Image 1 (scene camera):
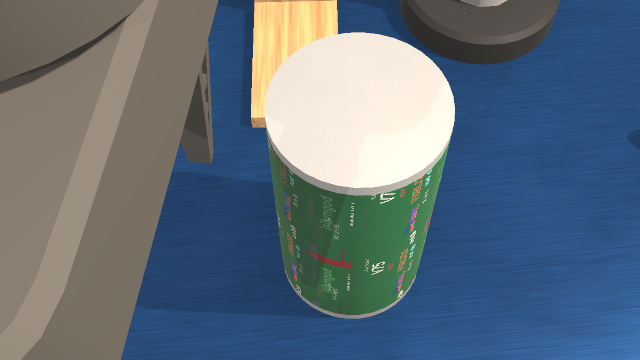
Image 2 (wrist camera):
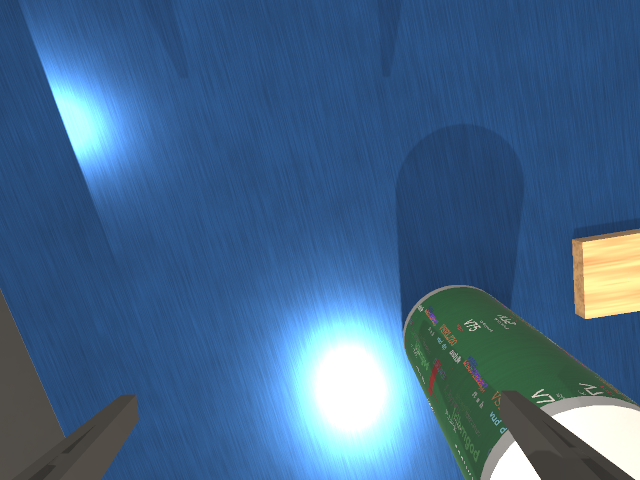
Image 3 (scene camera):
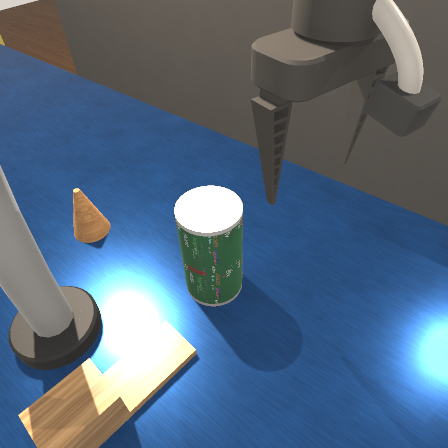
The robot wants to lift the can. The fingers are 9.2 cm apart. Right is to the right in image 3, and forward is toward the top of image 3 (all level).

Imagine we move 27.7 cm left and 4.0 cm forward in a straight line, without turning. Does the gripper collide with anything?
No.
